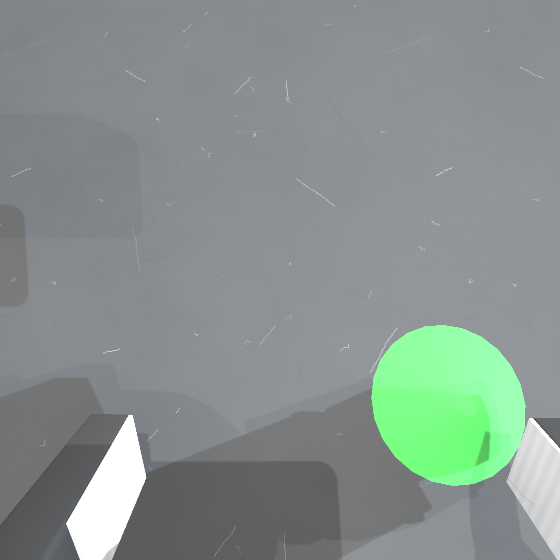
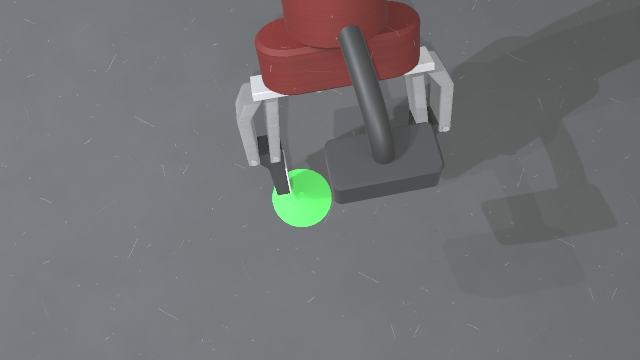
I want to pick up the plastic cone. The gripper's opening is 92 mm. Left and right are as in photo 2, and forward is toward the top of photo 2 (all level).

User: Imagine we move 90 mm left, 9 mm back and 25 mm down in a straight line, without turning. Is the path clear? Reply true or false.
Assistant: false
